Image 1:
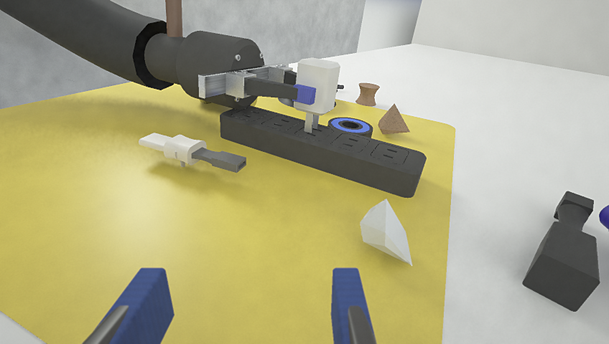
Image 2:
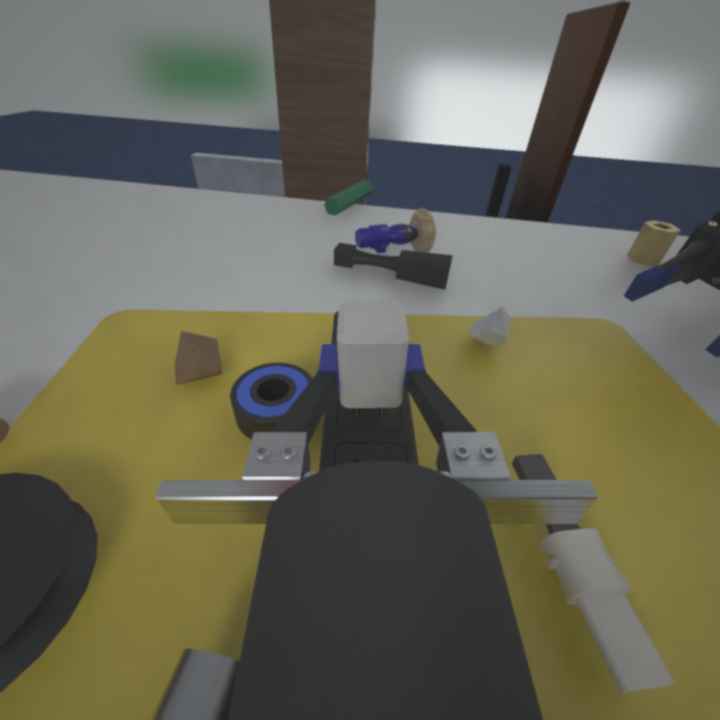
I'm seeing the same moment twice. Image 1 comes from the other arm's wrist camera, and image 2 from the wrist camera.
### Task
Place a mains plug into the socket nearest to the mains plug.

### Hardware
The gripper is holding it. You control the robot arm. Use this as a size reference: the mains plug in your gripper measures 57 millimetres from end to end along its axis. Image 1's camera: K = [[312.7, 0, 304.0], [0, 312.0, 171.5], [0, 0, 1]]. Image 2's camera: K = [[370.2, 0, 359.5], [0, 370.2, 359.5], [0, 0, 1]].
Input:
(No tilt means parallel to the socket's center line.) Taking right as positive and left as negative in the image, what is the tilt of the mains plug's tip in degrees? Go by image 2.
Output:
3°
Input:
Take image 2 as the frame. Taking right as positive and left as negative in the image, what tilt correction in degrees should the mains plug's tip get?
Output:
-3°
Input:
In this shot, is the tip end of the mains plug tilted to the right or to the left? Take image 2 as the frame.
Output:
It's tilted to the right.
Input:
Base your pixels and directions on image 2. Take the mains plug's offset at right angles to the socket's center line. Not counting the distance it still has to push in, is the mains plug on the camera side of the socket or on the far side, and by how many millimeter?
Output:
On the camera side, 3.7 mm.
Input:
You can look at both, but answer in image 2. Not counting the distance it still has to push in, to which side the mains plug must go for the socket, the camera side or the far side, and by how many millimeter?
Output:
To the far side, 3.7 mm.
